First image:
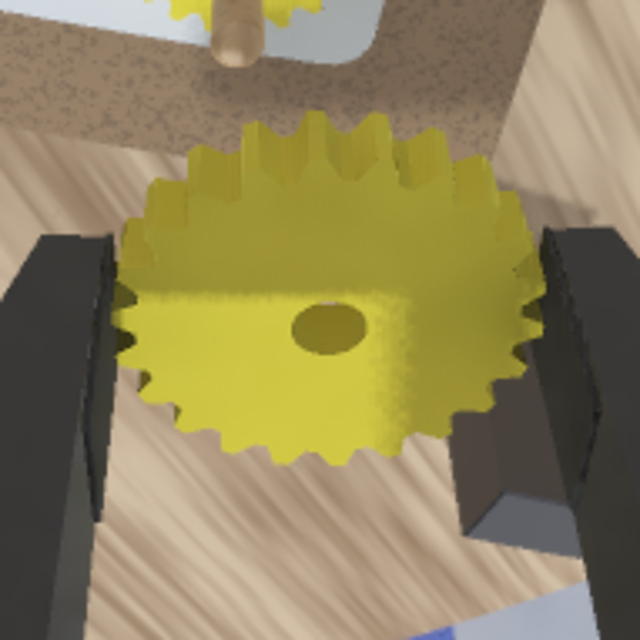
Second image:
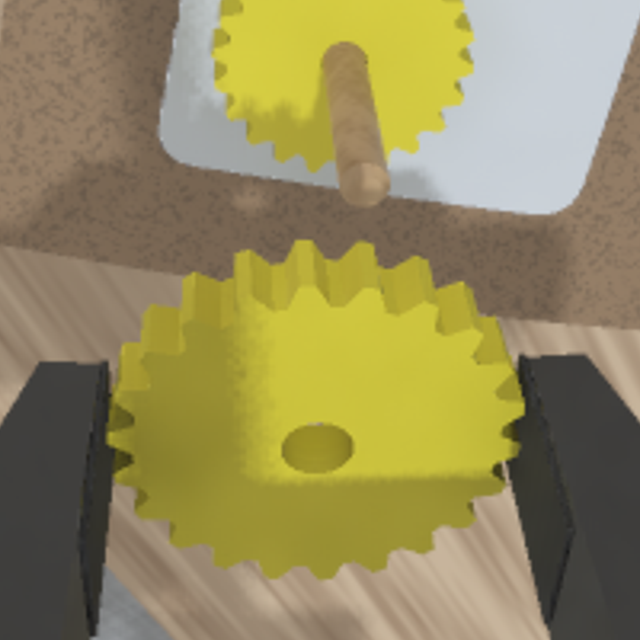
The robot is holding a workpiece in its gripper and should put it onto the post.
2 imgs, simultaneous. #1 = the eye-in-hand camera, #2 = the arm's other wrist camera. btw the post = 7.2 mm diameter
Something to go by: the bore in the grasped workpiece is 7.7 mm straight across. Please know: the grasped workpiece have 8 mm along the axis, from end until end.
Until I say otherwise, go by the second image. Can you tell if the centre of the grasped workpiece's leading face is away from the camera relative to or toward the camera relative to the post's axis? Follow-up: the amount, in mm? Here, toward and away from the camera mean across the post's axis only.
Toward, 2.0 mm
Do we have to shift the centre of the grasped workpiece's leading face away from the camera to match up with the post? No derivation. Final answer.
Yes
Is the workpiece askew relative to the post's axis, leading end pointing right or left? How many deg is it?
0 degrees
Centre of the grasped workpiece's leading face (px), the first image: (325, 278)
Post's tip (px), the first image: (237, 50)
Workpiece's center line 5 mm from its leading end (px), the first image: (328, 310)
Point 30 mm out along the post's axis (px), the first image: (235, 191)
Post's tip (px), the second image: (365, 190)
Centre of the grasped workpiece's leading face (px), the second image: (314, 400)
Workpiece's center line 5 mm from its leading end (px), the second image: (316, 431)
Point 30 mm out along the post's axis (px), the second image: (387, 324)
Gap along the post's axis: 44.2 mm
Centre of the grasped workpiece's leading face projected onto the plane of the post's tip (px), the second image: (297, 187)
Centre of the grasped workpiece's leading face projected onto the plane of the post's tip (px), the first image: (309, 54)
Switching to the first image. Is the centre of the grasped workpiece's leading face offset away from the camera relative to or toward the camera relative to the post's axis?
Away
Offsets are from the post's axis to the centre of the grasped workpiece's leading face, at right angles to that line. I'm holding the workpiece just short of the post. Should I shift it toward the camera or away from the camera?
I should shift it toward the camera.
